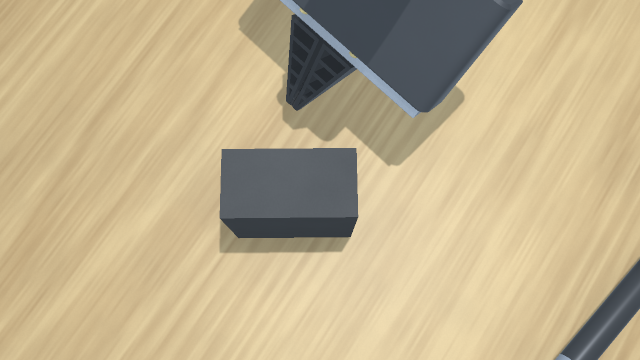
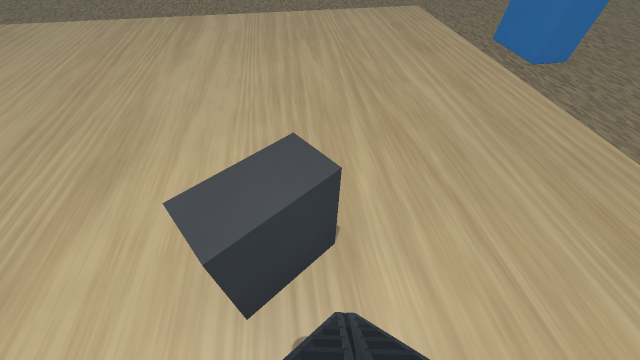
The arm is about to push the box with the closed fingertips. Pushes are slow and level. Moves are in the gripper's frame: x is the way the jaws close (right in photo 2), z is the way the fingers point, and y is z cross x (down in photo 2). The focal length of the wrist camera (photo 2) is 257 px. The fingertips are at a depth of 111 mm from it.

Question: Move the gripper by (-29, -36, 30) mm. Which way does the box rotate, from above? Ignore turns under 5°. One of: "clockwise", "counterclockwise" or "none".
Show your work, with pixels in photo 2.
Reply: The push goes from (344, 317) to (289, 223).
In photo 2, it goes mostly up.
The center of mass is at (269, 228). Projected to the push's height, it's at (271, 234).
The push's line passes right of the center of mass.
Pushing up, right of the center of mass, turns it counterclockwise.
Answer: counterclockwise

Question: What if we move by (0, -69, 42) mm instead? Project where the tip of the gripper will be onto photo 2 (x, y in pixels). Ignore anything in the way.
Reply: (341, 165)

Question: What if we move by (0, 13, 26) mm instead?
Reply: (340, 318)

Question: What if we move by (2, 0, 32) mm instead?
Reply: (344, 288)

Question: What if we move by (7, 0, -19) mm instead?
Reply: (369, 344)

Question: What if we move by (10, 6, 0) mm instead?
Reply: (368, 331)
